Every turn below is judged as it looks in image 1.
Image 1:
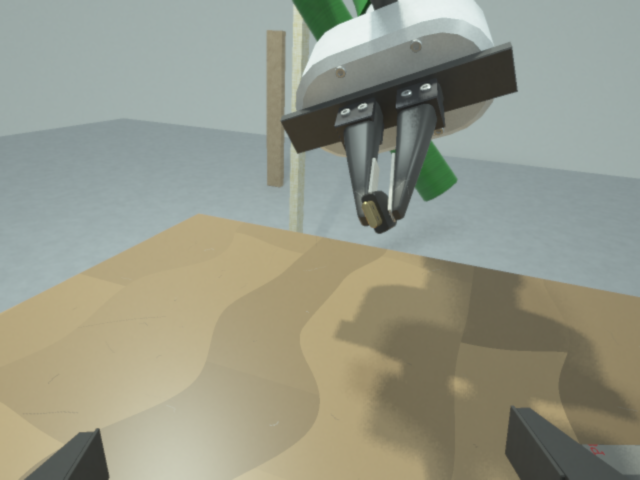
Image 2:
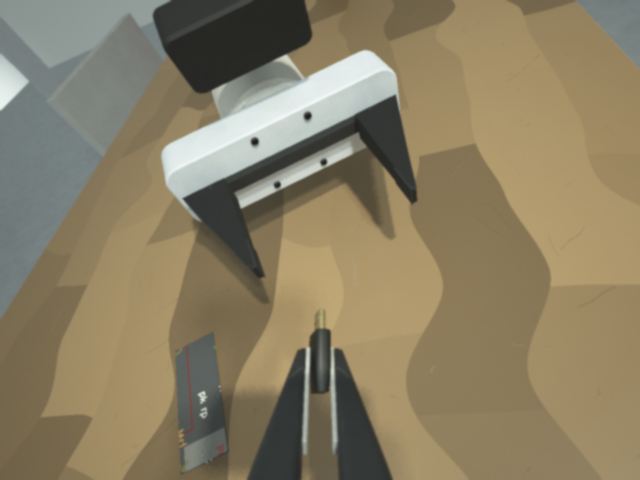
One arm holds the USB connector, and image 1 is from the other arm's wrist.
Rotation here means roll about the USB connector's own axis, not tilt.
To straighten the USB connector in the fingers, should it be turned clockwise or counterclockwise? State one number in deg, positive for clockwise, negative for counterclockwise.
12

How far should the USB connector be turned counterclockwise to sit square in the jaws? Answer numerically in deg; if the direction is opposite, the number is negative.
-12
